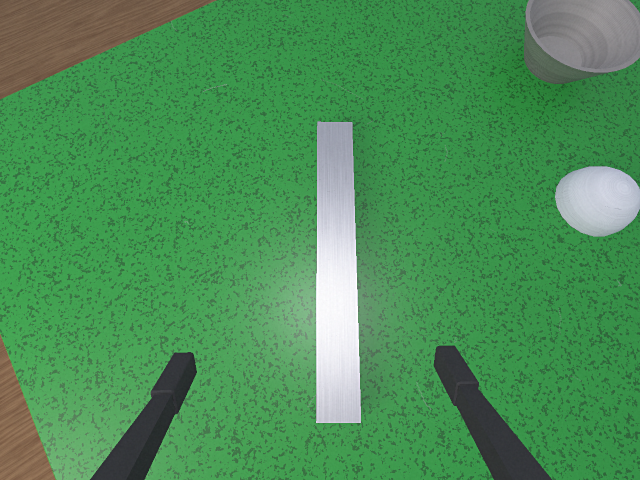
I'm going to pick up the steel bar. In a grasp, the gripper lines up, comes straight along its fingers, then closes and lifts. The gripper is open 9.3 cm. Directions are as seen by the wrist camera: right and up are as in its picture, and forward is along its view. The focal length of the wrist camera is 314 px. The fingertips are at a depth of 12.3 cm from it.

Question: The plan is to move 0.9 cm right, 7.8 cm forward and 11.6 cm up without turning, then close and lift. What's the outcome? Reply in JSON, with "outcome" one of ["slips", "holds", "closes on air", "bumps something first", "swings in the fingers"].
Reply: {"outcome": "closes on air"}
